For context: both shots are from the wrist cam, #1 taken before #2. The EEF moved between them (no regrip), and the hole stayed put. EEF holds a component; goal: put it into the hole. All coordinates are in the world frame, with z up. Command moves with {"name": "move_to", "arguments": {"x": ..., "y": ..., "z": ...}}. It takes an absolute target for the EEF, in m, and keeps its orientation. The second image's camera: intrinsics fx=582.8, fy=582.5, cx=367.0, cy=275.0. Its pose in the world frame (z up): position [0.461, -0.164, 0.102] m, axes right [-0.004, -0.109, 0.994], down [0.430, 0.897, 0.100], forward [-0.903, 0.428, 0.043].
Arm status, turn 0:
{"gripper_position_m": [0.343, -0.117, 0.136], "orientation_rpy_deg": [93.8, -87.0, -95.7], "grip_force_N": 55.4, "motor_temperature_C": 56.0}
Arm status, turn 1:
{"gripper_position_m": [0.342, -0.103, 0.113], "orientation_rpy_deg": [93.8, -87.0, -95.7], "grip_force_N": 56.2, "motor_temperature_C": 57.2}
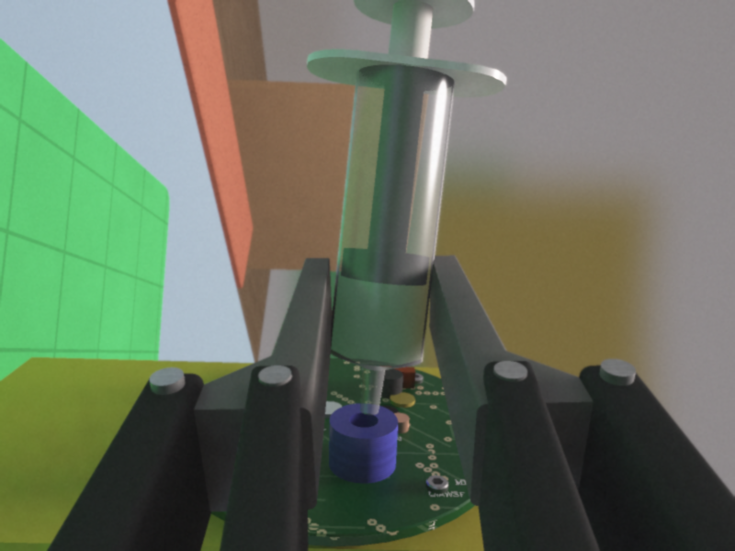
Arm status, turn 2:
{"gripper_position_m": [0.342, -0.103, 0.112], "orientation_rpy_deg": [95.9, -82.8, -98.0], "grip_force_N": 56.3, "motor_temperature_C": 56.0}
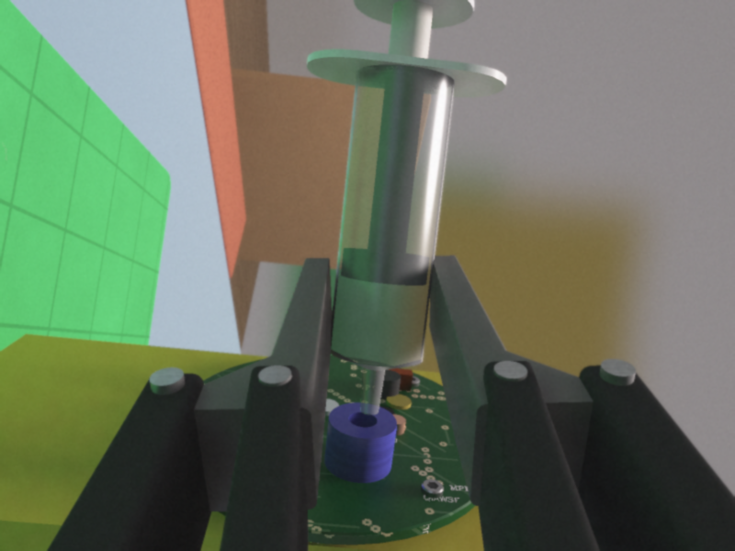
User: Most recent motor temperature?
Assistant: 56.0 C
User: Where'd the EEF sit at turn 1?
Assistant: [0.342, -0.103, 0.113]
